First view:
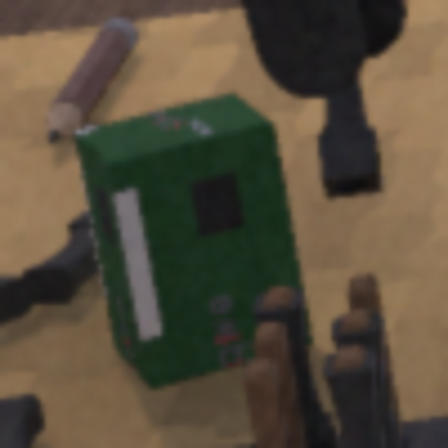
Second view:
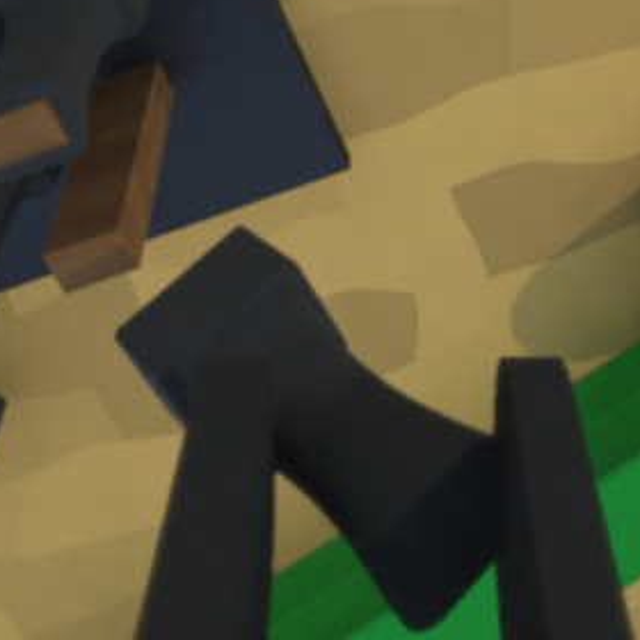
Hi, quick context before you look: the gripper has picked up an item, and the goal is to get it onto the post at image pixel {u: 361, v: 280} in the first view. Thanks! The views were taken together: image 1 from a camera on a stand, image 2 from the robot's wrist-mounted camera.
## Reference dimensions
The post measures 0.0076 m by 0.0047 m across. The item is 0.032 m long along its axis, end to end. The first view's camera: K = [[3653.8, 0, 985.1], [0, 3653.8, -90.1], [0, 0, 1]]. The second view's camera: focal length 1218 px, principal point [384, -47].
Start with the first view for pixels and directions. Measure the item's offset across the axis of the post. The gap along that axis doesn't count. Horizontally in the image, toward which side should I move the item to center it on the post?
The left.

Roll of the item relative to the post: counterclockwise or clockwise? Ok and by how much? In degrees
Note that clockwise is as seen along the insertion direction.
Counterclockwise, 4 deg

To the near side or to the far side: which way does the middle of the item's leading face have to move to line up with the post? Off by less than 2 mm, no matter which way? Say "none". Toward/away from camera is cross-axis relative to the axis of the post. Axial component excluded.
Near side

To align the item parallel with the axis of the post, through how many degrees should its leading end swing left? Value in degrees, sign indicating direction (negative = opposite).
-4

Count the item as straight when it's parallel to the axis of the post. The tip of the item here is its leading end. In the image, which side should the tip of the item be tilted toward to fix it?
Right

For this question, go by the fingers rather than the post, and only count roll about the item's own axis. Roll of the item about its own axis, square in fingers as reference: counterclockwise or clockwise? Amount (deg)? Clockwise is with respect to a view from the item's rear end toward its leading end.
Counterclockwise, 30 deg

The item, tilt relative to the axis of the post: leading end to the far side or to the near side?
Near side

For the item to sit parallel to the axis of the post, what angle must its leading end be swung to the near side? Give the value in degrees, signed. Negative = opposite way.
-33
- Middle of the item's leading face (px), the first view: [352, 186]
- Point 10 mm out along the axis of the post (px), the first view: [351, 226]
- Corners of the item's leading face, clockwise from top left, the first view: [320, 180], [379, 173], [383, 193], [326, 199]
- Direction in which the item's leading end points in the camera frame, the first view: [0.15, 0.93, -0.32]
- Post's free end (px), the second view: [89, 268]
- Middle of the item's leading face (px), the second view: [206, 319]
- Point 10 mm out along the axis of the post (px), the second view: [70, 345]
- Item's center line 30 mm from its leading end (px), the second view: [432, 513]
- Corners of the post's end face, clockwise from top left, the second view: [53, 267], [111, 246], [125, 270], [67, 290]
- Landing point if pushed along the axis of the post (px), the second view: [217, 221]
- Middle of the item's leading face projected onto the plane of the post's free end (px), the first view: [364, 256]

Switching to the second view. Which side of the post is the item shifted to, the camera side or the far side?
The camera side, 7.1 mm.
